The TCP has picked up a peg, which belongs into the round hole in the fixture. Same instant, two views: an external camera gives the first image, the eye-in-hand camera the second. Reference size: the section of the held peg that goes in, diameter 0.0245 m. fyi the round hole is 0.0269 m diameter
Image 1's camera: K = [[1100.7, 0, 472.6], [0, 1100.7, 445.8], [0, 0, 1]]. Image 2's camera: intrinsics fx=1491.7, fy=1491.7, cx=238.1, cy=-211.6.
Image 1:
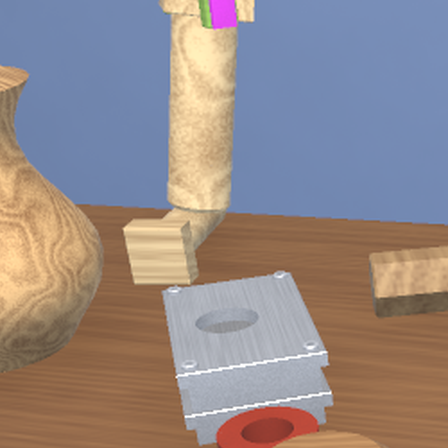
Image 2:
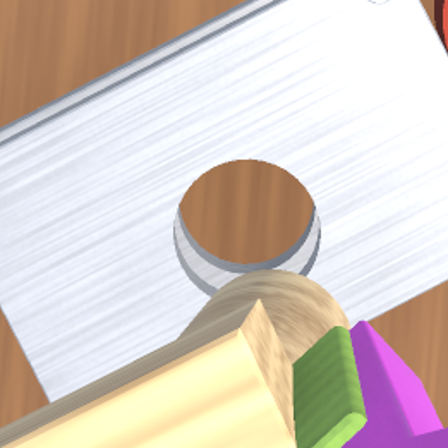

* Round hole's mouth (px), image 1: (227, 320)
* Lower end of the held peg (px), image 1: (198, 207)
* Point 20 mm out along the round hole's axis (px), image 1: (220, 276)
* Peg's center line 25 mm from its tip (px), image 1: (200, 144)
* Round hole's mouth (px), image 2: (247, 232)
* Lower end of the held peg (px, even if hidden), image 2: (275, 352)
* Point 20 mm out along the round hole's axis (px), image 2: (247, 268)
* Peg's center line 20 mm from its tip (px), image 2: (257, 385)
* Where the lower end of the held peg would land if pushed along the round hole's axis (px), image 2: (268, 246)
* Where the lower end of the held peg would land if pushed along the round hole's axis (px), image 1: (218, 323)
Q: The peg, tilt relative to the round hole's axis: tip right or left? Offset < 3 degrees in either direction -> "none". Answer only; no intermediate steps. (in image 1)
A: Left
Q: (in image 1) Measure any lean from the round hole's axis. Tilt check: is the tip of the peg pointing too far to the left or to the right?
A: left
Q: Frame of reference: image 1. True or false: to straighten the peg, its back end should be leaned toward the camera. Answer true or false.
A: true
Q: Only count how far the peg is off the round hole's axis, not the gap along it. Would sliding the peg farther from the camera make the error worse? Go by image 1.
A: No
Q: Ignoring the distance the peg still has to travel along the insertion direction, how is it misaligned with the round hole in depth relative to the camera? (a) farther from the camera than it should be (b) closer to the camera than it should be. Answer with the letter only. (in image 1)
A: b
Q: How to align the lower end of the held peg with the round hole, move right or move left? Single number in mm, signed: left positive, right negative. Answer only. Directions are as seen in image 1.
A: -4
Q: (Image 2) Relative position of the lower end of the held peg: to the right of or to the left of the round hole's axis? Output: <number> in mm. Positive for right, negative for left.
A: 4
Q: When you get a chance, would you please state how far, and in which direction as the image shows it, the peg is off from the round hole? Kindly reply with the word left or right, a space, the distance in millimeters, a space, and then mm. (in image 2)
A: right 4 mm
